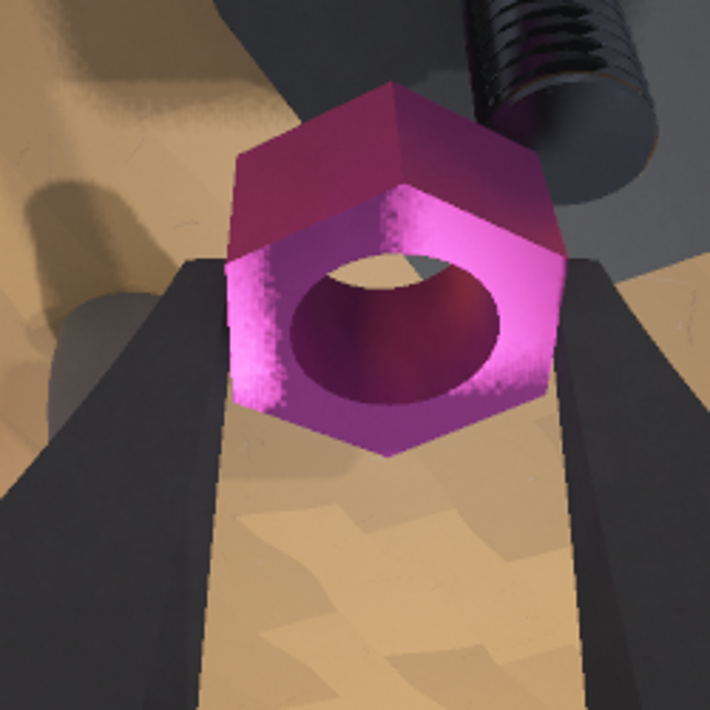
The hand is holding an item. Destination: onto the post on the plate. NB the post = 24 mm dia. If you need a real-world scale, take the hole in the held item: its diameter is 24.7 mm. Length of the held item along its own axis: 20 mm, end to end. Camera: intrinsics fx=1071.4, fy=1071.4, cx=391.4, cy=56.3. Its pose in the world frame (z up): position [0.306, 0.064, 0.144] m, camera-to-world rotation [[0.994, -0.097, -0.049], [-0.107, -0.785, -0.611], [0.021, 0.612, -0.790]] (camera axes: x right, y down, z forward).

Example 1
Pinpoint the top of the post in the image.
[570, 146]
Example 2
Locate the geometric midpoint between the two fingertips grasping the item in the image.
[391, 274]
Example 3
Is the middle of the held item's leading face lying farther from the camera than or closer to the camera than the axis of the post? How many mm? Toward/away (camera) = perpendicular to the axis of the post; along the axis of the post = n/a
Farther, 7.1 mm
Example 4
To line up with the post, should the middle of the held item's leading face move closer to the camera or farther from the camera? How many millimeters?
Closer, 7.1 mm
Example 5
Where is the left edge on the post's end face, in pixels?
[487, 155]
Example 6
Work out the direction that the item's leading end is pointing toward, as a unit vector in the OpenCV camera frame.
[-0.06, -0.52, 0.85]
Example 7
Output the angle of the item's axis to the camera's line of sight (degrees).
40°
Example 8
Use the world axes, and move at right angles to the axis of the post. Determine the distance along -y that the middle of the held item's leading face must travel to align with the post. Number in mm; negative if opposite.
-7.8
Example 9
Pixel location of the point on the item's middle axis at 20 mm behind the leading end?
[395, 330]
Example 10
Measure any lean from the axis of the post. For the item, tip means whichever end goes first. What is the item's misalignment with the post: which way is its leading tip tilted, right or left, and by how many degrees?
Left, 3 degrees
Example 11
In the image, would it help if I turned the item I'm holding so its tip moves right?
Yes
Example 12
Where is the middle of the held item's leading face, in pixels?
[385, 219]
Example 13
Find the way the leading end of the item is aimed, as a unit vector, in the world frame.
[-0.05, -0.10, -0.99]
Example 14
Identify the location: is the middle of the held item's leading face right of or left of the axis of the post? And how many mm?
Left, 25.3 mm
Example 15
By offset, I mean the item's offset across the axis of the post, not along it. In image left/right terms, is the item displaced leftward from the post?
Yes
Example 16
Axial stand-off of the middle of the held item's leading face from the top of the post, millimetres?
2.6 mm
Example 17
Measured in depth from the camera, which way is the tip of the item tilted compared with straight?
Away from the camera
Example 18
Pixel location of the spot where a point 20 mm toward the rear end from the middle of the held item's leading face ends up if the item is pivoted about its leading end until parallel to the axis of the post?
[387, 343]
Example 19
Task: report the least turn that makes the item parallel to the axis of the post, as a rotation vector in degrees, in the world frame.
[6, -3, 0]
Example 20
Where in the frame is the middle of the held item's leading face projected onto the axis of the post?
[573, 160]
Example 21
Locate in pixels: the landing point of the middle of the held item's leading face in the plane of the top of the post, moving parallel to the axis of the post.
[384, 206]
